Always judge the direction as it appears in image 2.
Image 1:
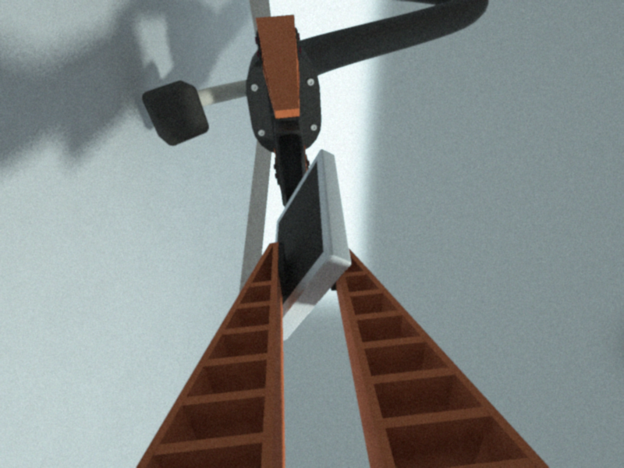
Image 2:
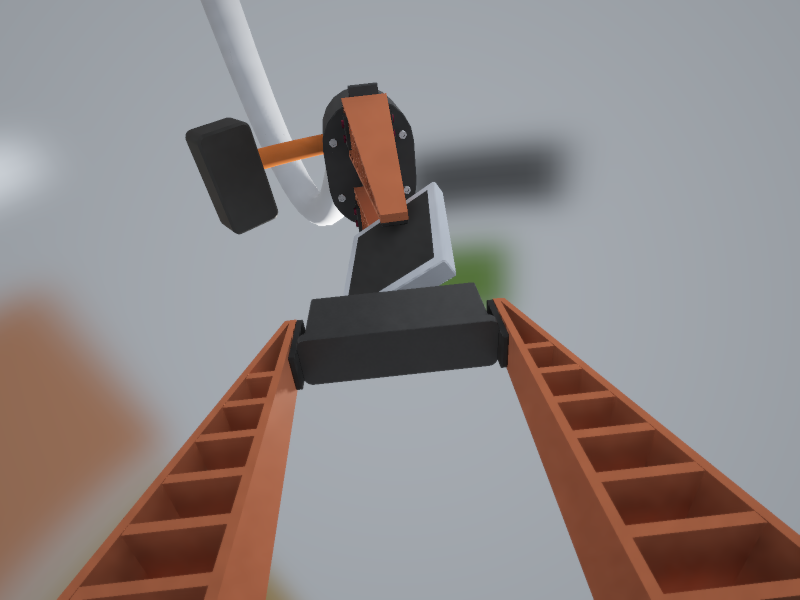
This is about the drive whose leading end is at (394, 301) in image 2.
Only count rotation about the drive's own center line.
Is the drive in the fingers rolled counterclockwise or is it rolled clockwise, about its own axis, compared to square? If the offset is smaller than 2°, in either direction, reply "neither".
Counterclockwise

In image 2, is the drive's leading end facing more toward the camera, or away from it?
Toward

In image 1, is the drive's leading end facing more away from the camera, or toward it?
Away
